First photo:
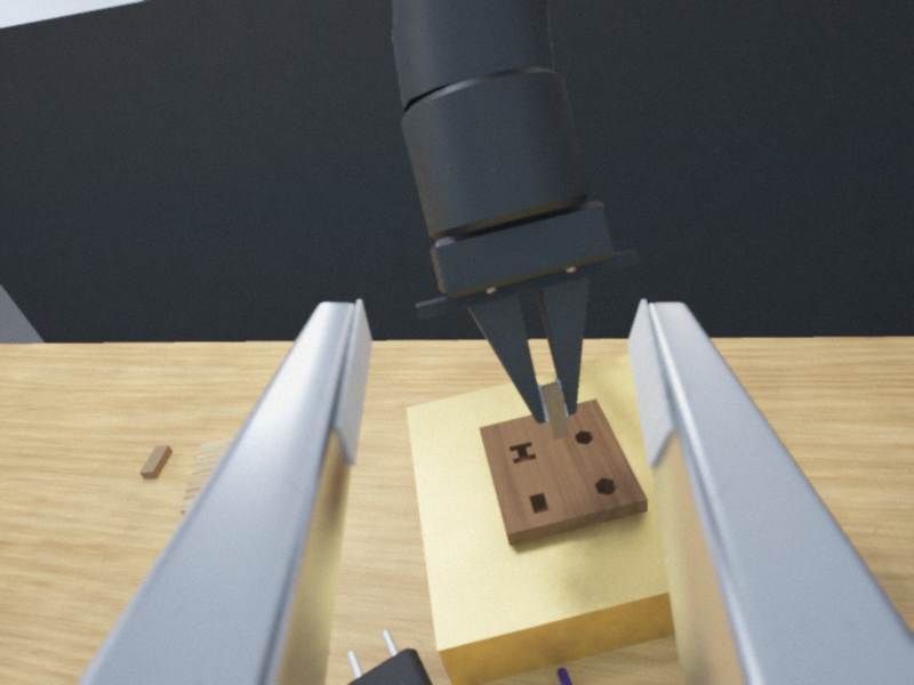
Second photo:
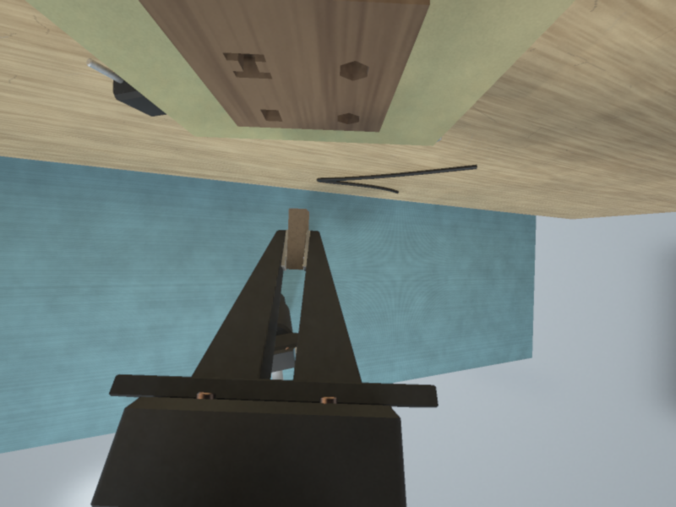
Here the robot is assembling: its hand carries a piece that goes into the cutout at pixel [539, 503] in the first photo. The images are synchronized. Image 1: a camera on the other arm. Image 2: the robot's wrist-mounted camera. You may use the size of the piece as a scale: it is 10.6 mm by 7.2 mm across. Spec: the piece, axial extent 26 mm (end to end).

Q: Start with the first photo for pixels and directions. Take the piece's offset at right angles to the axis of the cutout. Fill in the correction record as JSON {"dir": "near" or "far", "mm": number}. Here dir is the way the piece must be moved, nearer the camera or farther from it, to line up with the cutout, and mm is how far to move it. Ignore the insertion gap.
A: {"dir": "near", "mm": 7.3}

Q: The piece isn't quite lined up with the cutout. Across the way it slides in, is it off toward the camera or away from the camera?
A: away

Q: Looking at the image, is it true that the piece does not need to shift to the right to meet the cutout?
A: Yes
